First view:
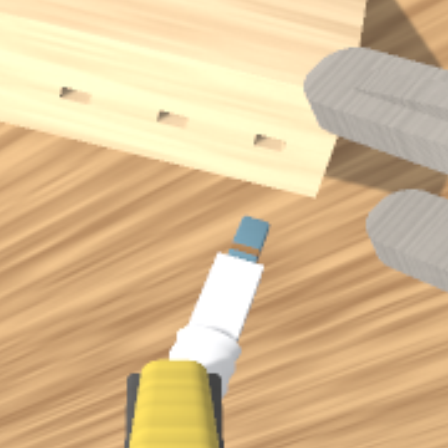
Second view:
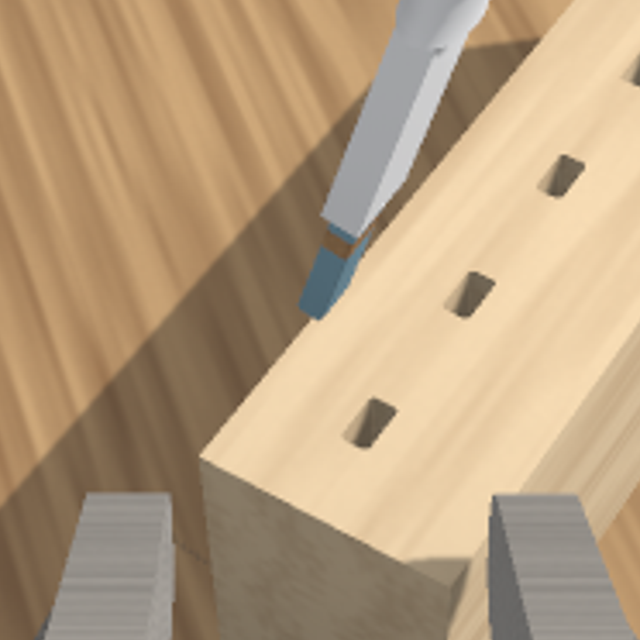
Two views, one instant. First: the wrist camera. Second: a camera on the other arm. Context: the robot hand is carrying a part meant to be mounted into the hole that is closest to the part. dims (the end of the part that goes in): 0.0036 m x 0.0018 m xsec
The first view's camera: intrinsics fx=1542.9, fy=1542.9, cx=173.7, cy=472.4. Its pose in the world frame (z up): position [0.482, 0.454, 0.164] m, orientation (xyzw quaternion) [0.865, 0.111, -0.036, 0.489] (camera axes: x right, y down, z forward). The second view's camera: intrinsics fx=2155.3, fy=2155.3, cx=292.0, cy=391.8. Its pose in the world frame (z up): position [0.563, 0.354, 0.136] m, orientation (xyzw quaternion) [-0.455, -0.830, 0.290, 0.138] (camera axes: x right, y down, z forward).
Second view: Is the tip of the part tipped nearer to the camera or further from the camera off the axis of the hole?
Further
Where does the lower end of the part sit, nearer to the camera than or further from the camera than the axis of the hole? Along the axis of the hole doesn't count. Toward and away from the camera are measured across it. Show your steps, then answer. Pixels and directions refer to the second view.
The second view: tip at (321, 299), hole at (369, 423)
The first view: tip at (255, 223), hole at (269, 143)
Let g be the gap along the axis, d the offset away from the second view's camera, and s the offset to the right in the second view
s ≈ -2.8 mm
In the second view it looks 7.5 mm out along the axis: 0.6 g + 0.8 d + 0.01 s = 7.5
In the first view it looks 0.2 mm across the axis (right is positive): -0.88 d - 0.48 s = 0.2
Solving: g = 10.8 mm, d = 1.3 mm
=> Further
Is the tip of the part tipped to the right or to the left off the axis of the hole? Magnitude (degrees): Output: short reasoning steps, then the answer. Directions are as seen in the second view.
Tip at (321, 299)
20 mm back along its center line: (414, 73)
If it were straight, that would be at (312, 58)
The difference has a component of 101.8 px to the right
At about 18.8 px/mm, that's 101.8 / 18.8 = 5.4 mm
Its rear end leans asin(5.4 / 20) = 16° that way, so its tip points to the left
=> 16 degrees left
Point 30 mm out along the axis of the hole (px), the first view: (234, 328)
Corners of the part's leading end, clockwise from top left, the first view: (245, 215), (269, 222), (266, 232), (242, 225)
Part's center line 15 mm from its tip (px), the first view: (229, 292)
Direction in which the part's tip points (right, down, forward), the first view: [0.25, -0.66, 0.71]
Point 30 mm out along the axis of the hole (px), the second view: (366, 87)
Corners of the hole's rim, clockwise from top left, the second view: (371, 395), (399, 409), (367, 451), (339, 437)
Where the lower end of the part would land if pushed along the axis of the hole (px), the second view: (325, 408)
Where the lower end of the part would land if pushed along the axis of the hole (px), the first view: (268, 160)
